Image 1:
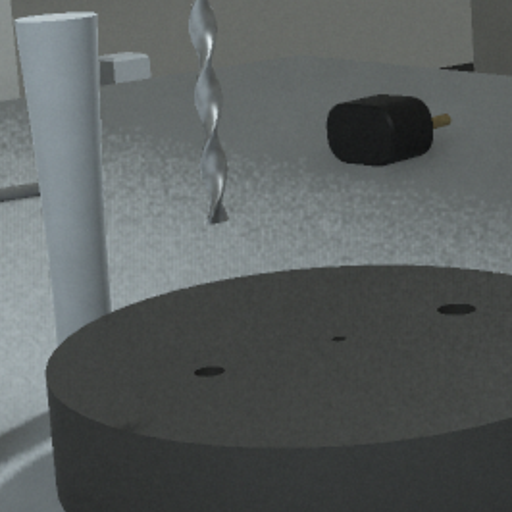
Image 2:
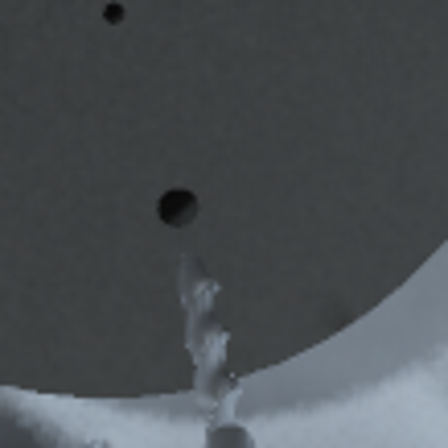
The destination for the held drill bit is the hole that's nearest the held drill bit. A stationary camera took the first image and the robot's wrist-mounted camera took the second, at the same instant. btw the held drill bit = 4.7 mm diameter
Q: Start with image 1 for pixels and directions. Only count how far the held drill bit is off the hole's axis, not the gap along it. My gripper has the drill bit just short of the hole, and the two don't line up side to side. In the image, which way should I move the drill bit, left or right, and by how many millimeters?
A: Left, 3 mm
